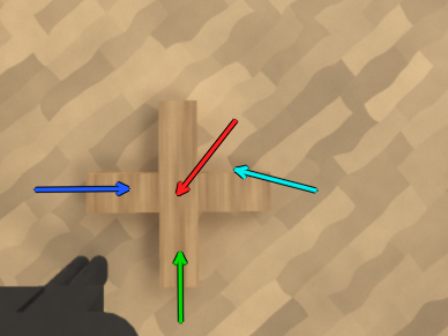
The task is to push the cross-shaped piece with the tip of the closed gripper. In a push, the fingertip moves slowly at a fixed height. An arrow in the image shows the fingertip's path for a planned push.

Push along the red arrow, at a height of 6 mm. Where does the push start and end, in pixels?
From (235, 121) to (178, 193)

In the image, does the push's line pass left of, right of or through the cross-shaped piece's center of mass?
Through it

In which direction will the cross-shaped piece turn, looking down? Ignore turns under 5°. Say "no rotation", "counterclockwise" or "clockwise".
no rotation
